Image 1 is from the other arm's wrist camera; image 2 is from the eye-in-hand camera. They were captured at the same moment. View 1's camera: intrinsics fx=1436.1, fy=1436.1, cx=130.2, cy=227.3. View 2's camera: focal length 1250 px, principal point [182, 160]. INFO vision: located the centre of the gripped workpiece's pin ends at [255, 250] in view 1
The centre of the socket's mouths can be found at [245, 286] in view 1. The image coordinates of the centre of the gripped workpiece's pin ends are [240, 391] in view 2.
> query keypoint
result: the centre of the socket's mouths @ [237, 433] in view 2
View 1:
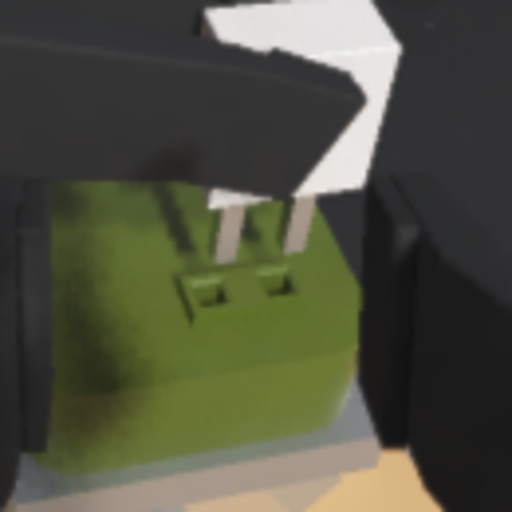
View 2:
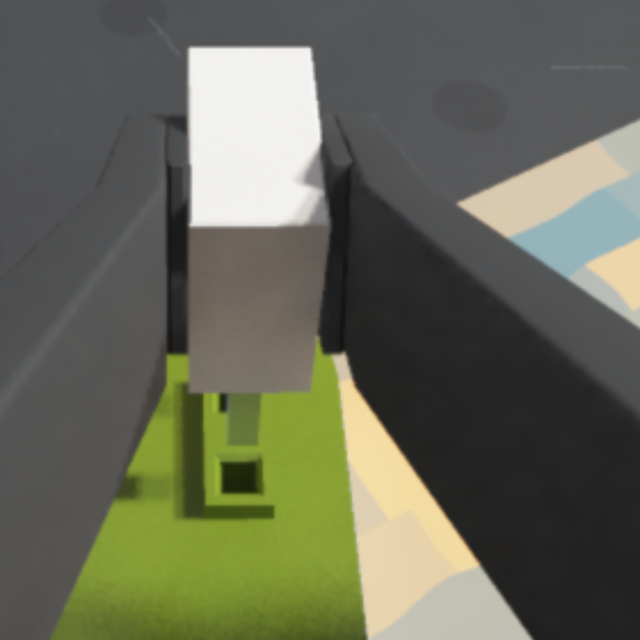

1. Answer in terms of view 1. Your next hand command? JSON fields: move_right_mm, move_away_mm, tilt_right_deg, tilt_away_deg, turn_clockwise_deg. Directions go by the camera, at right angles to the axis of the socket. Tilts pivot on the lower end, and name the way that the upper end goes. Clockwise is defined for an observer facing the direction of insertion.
{"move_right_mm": -0.4, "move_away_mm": -0.1, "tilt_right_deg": 0, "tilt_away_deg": 0, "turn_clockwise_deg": 0}

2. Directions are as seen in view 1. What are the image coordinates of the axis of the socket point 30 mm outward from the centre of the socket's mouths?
[272, 155]

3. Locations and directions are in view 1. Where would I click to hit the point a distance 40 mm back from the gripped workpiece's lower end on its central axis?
[295, 58]

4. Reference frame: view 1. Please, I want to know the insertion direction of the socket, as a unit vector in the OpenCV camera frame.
[-0.08, 0.70, 0.71]

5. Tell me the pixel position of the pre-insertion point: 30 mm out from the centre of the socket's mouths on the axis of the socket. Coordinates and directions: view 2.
[244, 287]

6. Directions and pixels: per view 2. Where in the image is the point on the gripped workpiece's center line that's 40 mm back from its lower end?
[251, 167]

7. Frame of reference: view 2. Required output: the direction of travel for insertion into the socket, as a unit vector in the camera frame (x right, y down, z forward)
[0.00, 0.70, 0.71]

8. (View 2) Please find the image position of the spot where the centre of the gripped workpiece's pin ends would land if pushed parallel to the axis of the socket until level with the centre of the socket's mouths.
[238, 430]

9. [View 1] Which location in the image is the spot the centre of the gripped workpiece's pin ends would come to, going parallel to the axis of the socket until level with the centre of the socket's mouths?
[247, 287]
